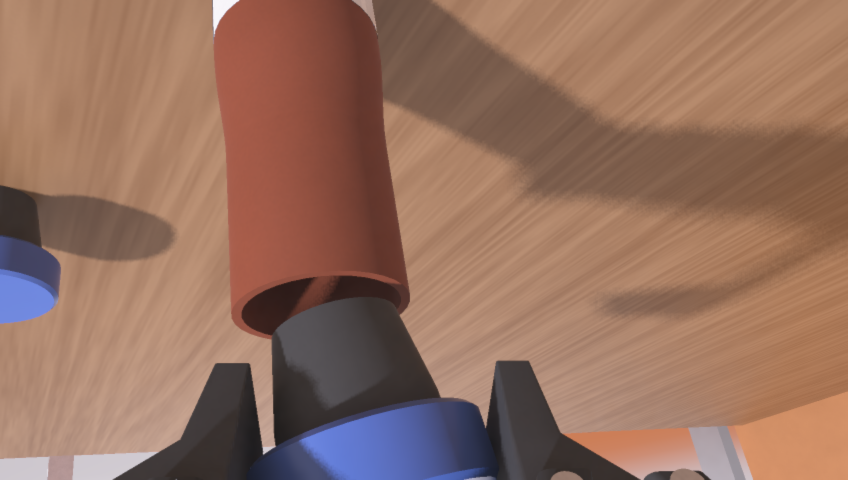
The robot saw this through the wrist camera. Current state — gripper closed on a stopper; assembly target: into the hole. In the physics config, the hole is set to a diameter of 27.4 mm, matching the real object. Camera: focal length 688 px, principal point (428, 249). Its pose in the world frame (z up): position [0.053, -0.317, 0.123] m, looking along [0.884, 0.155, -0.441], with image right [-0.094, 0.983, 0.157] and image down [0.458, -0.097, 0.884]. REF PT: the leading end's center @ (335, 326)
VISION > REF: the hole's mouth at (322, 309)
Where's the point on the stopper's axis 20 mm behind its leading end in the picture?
(365, 443)
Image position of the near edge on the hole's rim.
(319, 276)
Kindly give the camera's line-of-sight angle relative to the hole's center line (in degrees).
68 degrees
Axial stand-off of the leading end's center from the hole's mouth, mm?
4.3 mm
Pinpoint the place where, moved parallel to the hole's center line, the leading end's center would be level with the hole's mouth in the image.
(332, 303)
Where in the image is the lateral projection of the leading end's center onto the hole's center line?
(325, 333)
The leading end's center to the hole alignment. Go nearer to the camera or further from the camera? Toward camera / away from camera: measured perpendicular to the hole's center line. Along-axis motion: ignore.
Further
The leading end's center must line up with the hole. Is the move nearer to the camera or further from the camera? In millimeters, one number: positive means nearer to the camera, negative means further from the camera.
-2.4
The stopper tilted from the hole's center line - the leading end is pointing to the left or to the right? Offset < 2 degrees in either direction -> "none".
Left
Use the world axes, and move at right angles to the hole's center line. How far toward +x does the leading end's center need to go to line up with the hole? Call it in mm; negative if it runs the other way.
2.4
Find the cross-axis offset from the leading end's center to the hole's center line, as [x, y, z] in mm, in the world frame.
[2.4, -1.8, 0.0]
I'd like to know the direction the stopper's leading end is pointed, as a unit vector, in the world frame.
[0.01, -0.14, -0.99]
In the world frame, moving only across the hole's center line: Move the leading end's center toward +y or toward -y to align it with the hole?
-y
